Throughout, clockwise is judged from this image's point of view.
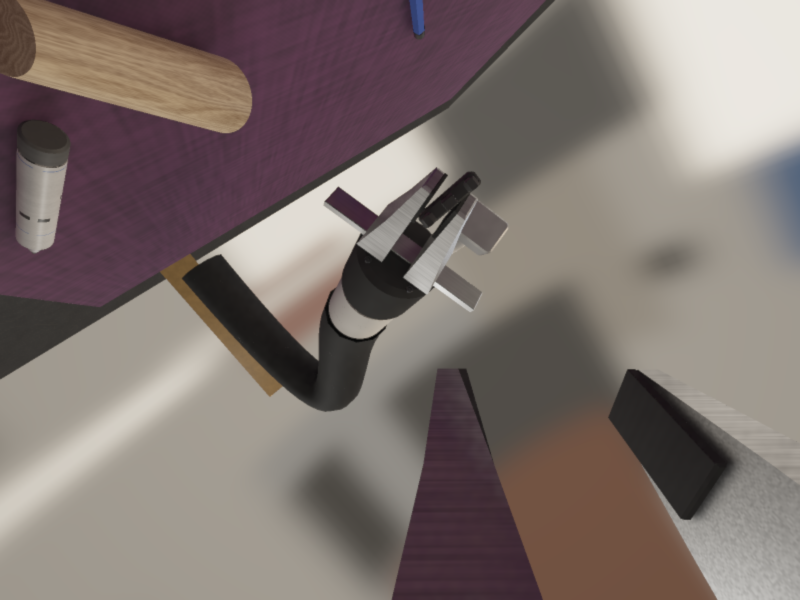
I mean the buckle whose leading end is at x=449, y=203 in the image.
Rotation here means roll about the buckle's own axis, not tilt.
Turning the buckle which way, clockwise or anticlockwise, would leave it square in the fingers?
Anticlockwise
